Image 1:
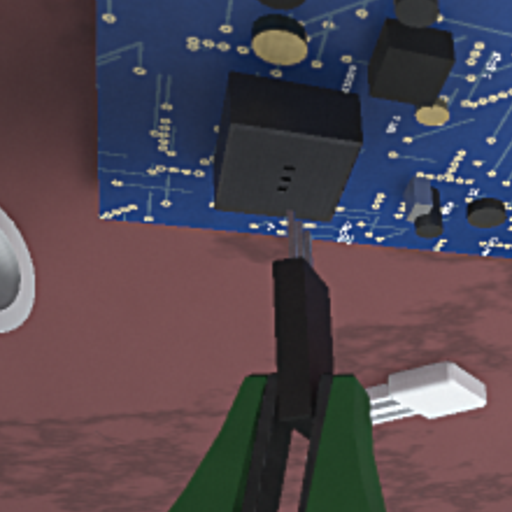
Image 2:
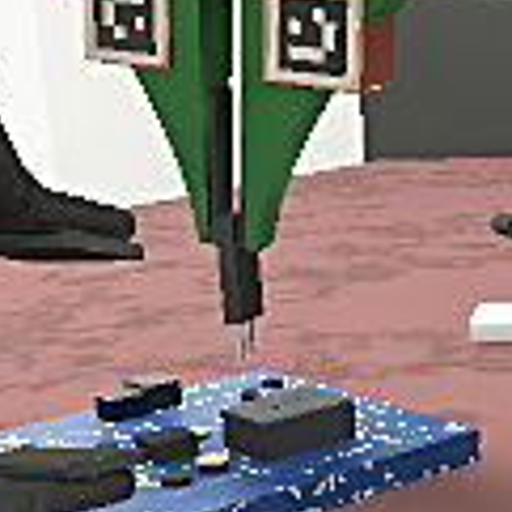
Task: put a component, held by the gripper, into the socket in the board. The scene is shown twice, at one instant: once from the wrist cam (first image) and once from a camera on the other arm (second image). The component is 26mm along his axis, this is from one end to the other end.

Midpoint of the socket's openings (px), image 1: (286, 179)
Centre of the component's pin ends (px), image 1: (299, 222)
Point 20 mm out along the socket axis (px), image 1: (292, 319)
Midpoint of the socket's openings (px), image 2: (286, 403)
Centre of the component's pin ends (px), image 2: (248, 356)
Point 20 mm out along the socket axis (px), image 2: (277, 298)
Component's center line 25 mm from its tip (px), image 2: (235, 219)
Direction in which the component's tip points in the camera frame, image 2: [0.07, 0.97, 0.23]
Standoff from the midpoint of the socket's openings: 10 mm
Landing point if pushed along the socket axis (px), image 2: (253, 411)
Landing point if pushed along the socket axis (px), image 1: (295, 148)

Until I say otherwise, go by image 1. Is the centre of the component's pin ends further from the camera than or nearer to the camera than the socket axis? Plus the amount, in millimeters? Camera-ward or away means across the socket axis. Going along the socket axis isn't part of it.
Nearer, 7 mm

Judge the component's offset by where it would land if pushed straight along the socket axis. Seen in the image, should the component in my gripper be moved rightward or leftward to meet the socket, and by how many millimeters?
Leftward, 1 mm

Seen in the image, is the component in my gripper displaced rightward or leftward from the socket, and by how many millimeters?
Rightward, 1 mm

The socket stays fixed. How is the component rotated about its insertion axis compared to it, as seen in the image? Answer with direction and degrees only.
counterclockwise 29 degrees

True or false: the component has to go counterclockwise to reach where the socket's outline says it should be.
False.

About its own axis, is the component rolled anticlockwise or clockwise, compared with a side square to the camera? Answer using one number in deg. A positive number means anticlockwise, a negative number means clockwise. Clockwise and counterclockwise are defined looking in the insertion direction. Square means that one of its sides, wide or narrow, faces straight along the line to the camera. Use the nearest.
19
